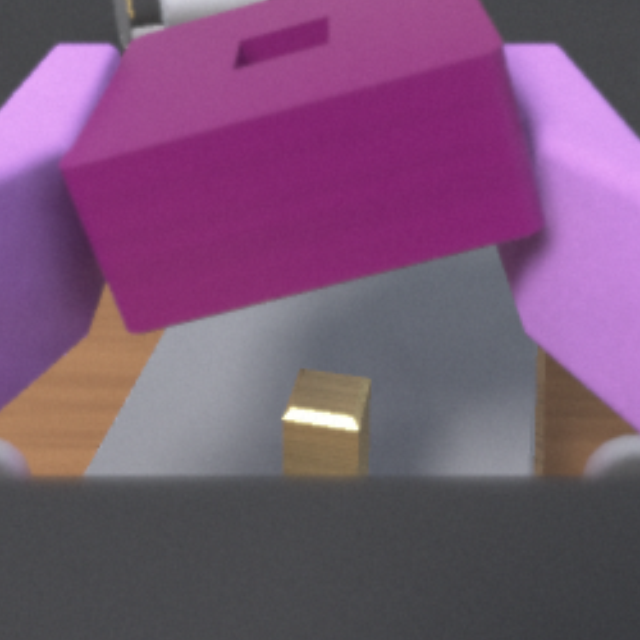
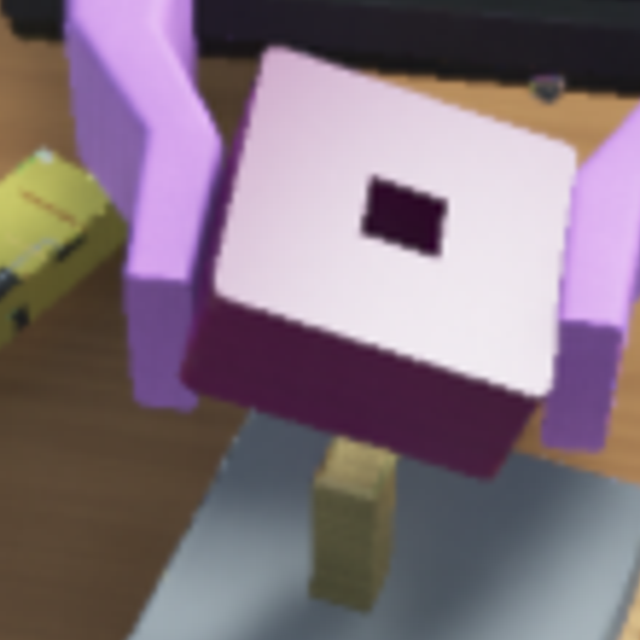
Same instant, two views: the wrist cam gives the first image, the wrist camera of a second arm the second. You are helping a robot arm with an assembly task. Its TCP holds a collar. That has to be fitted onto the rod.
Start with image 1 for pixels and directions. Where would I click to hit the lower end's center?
(330, 191)
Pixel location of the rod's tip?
(327, 392)
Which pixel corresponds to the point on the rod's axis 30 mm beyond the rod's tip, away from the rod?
(328, 166)
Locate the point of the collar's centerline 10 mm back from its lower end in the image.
(303, 107)
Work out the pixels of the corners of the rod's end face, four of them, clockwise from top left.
(305, 368), (362, 377), (352, 417), (291, 408)
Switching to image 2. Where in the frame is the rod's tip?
(354, 464)
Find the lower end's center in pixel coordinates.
(359, 311)
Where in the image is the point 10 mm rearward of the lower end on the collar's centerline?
(384, 258)
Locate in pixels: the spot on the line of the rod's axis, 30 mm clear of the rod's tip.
(361, 294)
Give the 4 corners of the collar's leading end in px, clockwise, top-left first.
(230, 145), (527, 242), (495, 486), (174, 388)
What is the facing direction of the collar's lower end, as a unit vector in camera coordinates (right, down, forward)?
[-0.29, 0.46, 0.84]
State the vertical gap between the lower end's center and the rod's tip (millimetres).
27.0 mm
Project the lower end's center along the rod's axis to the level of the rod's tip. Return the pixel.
(353, 463)
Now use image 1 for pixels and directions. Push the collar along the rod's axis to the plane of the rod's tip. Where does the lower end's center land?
(329, 392)
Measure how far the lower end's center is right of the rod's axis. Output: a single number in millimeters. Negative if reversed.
0.1
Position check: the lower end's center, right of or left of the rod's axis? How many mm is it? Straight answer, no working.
Right, 0.1 mm
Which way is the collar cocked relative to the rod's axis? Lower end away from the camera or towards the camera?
Towards
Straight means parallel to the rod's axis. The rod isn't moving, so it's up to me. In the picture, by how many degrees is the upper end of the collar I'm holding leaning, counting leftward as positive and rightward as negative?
16°
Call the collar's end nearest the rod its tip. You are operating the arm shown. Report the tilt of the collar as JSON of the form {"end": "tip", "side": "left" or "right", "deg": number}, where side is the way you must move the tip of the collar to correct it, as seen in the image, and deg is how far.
{"end": "tip", "side": "left", "deg": 16}
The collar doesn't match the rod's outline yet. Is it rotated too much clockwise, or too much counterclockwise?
It's rotated too much counterclockwise.
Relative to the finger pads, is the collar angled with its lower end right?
Yes
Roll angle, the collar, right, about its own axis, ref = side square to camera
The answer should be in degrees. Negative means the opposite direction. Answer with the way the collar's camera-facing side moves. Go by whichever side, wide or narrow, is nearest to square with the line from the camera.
-7
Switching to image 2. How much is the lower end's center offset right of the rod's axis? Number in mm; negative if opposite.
-0.1
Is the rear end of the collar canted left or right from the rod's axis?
Right
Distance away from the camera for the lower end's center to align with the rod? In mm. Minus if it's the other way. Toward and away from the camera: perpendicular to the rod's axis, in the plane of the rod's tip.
-0.1
